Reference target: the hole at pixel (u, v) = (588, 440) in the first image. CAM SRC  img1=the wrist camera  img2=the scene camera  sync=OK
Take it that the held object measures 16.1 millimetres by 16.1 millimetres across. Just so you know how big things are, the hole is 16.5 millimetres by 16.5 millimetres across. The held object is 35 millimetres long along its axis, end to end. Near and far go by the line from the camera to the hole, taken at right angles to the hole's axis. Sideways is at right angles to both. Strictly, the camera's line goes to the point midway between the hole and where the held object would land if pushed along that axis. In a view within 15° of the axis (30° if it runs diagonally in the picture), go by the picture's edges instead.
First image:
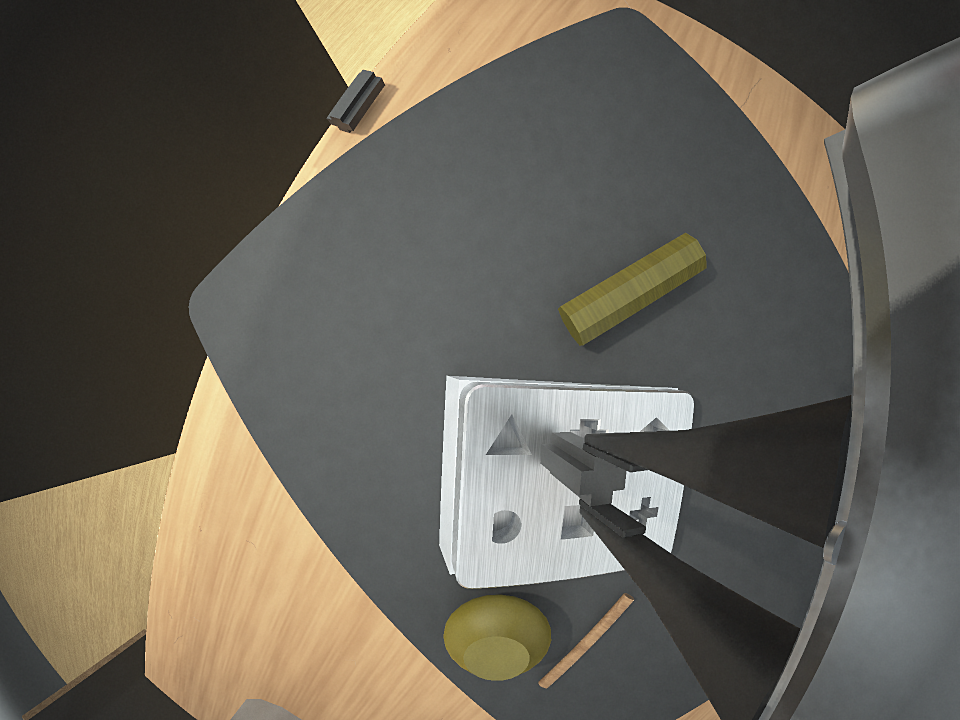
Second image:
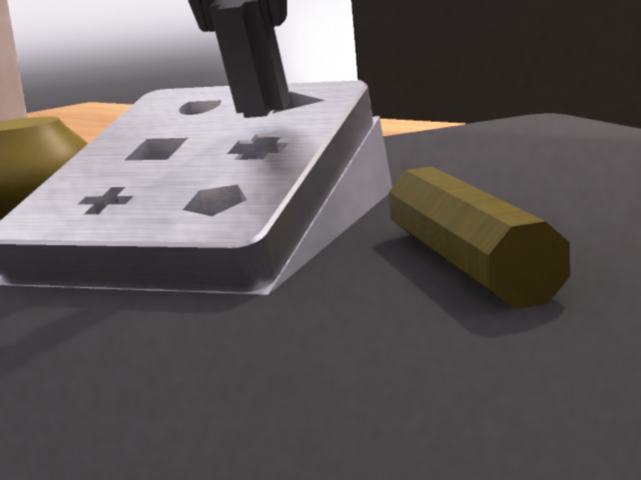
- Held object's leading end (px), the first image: [560, 452]
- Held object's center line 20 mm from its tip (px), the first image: [582, 467]
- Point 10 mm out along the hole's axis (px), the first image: [600, 445]
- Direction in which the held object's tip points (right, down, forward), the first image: [-0.19, -0.04, 0.98]
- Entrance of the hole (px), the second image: [259, 146]
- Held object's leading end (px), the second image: [263, 106]
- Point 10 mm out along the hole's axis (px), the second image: [252, 116]
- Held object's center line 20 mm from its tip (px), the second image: [249, 47]
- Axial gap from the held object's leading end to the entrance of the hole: 6.5 mm
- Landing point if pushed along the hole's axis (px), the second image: [267, 125]
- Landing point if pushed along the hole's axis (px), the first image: [554, 448]
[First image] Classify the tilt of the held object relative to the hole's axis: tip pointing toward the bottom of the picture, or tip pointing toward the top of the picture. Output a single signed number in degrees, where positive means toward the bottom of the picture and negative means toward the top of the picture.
-1
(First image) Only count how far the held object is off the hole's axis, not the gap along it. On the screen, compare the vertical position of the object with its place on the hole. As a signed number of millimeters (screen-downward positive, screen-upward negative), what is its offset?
+9.3 mm
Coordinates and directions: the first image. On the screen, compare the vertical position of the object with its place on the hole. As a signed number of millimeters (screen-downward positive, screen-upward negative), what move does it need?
-9.3 mm
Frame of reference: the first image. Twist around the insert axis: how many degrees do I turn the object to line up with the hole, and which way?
2°, clockwise
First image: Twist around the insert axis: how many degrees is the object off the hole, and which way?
2°, counterclockwise
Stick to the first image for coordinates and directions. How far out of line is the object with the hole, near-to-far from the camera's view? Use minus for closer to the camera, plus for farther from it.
-12.5 mm
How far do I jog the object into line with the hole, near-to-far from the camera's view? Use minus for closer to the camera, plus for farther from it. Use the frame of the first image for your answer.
+12.5 mm
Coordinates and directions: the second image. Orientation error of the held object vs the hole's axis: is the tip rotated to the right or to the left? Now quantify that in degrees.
1° right
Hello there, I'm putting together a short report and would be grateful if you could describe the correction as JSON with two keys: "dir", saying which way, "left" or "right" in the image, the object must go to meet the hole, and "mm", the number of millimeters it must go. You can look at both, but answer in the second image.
{"dir": "left", "mm": 4.0}
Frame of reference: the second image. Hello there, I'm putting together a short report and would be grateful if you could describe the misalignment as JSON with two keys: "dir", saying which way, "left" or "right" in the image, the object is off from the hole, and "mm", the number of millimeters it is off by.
{"dir": "right", "mm": 4.0}
